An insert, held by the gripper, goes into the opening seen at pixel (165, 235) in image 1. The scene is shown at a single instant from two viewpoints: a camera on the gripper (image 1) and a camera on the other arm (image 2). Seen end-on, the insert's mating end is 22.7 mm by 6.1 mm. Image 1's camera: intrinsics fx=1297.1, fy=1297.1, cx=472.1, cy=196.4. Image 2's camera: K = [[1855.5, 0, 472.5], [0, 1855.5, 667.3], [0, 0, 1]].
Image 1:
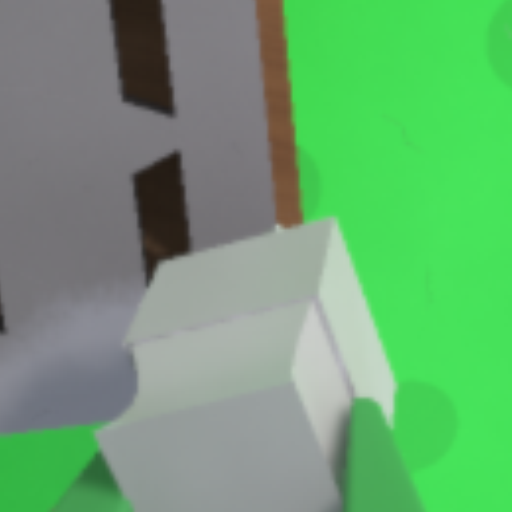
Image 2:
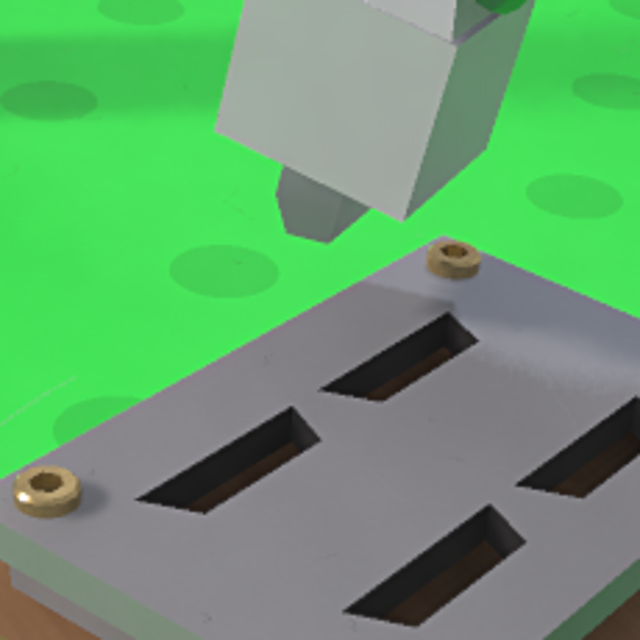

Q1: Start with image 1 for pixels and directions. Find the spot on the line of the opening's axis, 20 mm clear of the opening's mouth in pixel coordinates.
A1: [157, 291]
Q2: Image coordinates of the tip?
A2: [289, 287]
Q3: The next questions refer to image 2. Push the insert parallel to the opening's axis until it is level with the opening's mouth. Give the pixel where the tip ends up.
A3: [330, 291]
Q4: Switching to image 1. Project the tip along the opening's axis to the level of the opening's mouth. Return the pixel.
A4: [286, 263]
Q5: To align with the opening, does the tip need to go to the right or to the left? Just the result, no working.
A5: left
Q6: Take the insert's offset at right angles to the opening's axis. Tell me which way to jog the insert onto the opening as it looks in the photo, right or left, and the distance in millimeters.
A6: Left, 16 millimeters
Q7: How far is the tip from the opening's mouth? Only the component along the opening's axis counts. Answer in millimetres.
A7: 9 mm
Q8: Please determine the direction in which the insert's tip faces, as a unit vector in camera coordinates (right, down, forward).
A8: [-0.01, -0.41, 0.91]
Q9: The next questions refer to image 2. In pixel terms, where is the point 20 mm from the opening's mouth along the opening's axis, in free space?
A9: [422, 186]
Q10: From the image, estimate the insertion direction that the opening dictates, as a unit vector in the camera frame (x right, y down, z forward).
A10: [-0.09, 0.76, 0.64]
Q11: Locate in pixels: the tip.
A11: [333, 217]
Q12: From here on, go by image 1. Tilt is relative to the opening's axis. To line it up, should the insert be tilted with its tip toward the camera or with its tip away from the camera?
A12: Tilt it 7° with its tip away from the camera.
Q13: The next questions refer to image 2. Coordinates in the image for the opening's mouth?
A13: [408, 360]
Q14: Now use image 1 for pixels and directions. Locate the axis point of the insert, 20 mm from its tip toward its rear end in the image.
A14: [268, 371]
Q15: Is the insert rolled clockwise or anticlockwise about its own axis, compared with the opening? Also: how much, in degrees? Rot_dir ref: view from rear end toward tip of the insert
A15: 14° anticlockwise
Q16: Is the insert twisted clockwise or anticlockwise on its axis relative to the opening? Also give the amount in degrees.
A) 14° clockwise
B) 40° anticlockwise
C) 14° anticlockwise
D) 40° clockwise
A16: C
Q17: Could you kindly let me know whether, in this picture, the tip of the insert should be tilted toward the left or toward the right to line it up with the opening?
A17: The tip should be tilted toward the left.
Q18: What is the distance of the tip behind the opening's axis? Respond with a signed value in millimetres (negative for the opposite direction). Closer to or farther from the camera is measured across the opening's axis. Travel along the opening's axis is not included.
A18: 4
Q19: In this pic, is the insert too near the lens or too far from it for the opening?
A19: Too far
